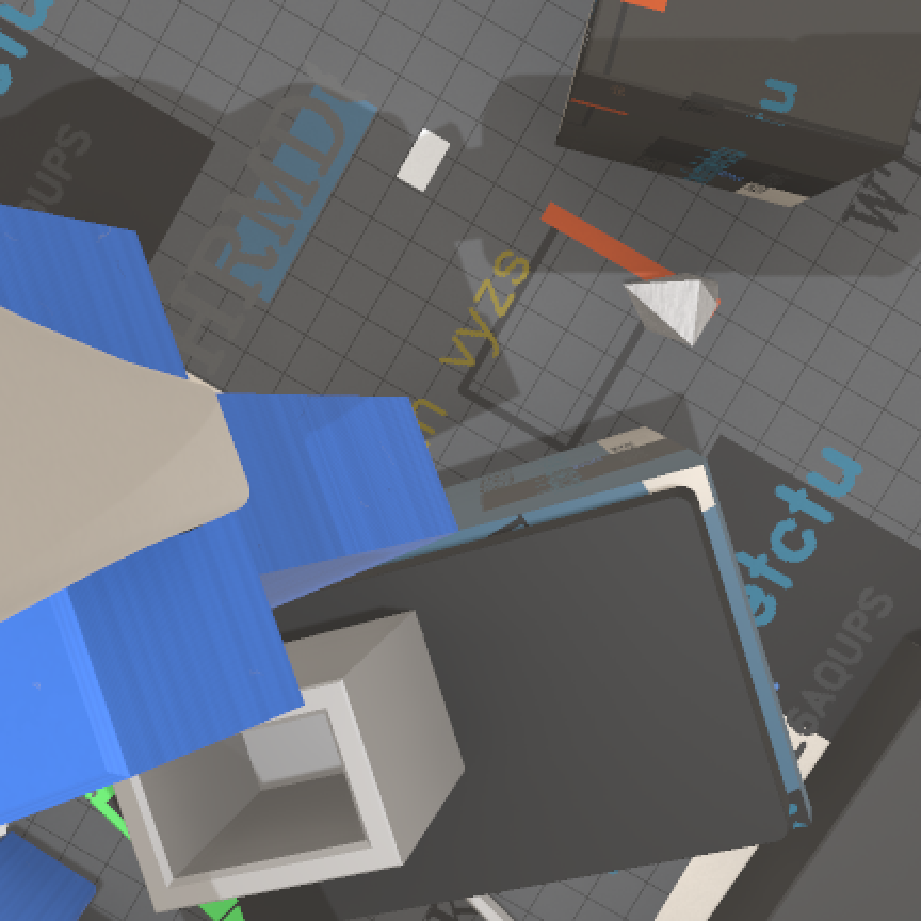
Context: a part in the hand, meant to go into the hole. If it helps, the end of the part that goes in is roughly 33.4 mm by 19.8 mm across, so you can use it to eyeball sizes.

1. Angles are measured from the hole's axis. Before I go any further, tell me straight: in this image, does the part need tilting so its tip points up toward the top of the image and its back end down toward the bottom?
Yes
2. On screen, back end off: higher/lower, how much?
Higher, 7°
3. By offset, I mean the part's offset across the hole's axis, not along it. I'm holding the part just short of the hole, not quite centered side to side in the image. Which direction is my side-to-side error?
Rightward.
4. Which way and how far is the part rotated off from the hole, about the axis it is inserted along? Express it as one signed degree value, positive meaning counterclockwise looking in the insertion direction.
+7°
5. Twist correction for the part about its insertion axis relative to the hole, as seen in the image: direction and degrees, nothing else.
clockwise 7°
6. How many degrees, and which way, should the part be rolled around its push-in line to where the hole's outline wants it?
7° clockwise.
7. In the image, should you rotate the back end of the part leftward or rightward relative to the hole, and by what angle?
Rightward, 8°
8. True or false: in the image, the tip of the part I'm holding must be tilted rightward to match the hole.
False
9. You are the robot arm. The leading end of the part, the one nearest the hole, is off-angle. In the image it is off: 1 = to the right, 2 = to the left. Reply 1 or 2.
1
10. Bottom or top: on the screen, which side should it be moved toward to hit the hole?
bottom
